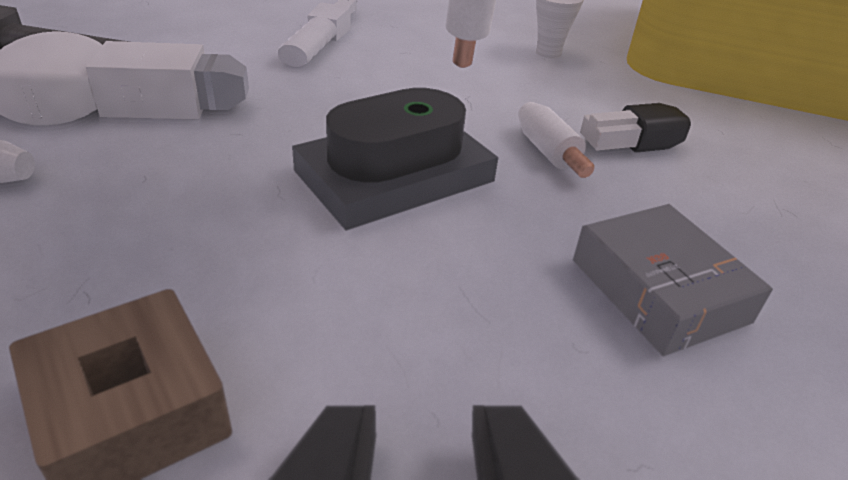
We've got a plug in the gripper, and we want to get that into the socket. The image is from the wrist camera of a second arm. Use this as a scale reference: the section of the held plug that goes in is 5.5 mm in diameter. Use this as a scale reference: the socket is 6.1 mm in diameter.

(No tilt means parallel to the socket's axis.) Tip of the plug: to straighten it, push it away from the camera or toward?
Toward
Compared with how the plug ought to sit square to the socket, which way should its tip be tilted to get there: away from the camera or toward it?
Toward it
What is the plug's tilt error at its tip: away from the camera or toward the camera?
The tip is off by 10.8° away from the camera.
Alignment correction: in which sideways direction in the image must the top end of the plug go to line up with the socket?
Left
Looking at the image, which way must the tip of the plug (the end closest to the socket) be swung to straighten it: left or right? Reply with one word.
right
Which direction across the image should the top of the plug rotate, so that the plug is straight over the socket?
Left
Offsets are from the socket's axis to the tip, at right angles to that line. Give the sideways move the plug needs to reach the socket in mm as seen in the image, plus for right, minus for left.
-10.9 mm
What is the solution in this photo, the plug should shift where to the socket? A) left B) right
A
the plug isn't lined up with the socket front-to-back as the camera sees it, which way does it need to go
forward, toward the camera
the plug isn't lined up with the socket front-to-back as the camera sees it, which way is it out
back, away from the camera
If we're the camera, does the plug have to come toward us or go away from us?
toward us
